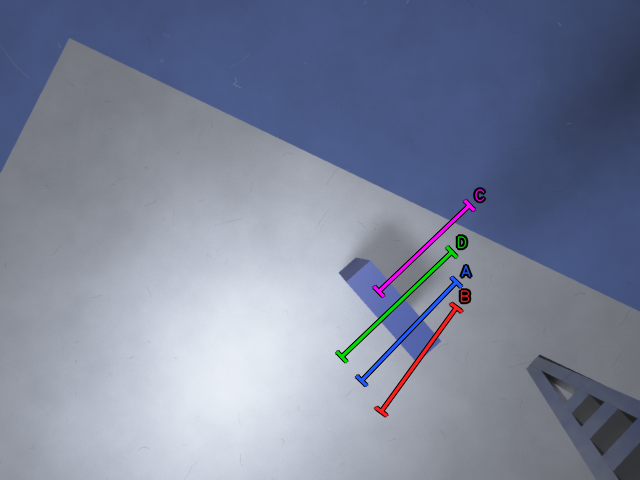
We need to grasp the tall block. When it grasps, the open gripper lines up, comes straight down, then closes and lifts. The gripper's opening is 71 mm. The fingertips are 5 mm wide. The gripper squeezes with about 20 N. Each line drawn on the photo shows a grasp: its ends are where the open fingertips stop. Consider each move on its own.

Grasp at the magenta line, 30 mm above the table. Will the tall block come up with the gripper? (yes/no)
no

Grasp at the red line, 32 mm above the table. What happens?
The fingers miss it, and close on air.
